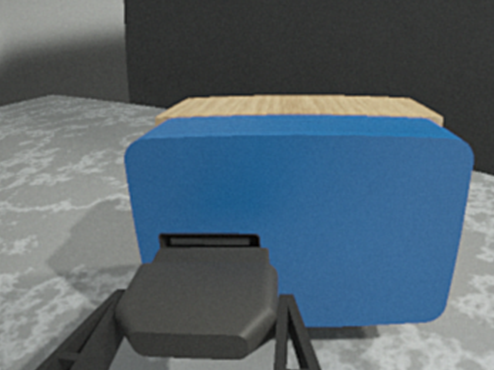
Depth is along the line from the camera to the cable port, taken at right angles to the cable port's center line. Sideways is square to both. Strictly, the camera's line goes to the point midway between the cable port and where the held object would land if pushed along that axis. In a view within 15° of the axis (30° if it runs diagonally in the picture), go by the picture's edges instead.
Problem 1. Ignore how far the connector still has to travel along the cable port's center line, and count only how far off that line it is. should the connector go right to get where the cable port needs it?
no
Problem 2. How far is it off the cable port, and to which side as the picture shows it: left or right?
2.2 mm to the right
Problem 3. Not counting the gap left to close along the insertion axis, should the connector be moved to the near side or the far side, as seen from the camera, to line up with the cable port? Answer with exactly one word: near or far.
far
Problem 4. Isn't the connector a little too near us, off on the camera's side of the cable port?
Yes
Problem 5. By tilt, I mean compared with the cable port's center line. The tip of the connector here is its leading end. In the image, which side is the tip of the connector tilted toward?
Left
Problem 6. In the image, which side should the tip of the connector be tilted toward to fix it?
Right
